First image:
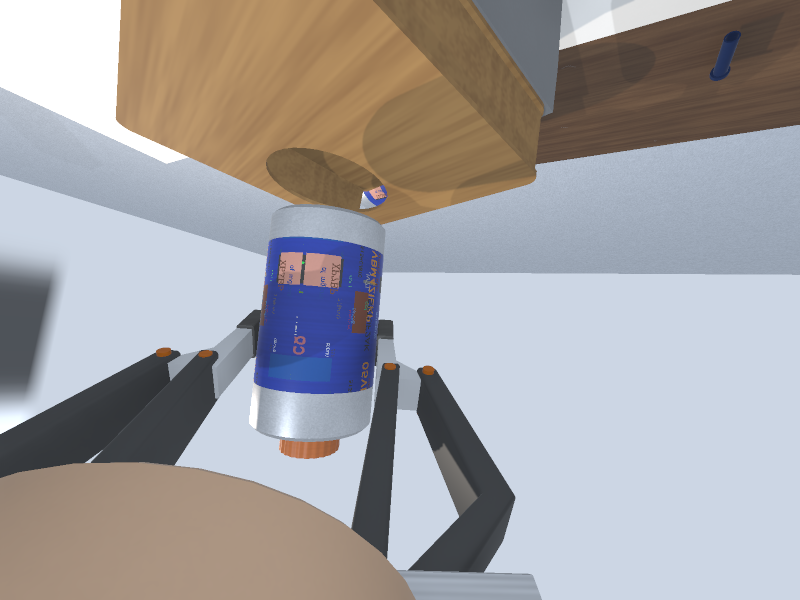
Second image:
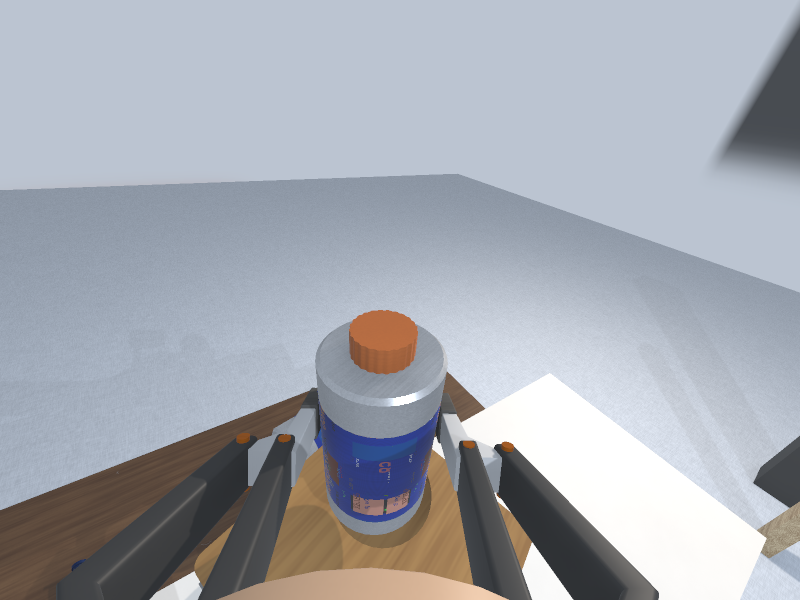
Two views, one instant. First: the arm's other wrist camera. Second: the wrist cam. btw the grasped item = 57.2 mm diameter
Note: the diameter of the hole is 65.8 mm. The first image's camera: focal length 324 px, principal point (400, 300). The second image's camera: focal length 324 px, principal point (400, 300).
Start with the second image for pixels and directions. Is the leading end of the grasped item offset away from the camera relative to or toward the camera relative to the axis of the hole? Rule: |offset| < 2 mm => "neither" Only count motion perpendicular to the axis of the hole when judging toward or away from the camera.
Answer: Toward

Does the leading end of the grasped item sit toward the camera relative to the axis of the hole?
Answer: Yes

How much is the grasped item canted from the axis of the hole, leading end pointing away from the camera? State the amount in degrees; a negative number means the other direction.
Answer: -3

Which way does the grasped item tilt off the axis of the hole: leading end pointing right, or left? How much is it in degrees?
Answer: Right, 6 degrees

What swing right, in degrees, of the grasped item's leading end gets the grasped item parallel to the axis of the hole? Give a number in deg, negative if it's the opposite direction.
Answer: -6
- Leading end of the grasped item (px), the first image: (330, 223)
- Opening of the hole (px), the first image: (328, 185)
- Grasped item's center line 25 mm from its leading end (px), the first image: (326, 271)
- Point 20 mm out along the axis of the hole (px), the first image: (321, 219)
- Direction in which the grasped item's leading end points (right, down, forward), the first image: [0.08, -0.99, 0.07]
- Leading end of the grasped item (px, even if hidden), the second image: (375, 482)
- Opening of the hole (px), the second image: (382, 488)
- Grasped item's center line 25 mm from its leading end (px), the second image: (377, 456)
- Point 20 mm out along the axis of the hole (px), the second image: (386, 473)
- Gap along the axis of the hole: 24 mm
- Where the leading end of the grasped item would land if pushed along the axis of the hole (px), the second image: (371, 500)
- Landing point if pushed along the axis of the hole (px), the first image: (339, 180)
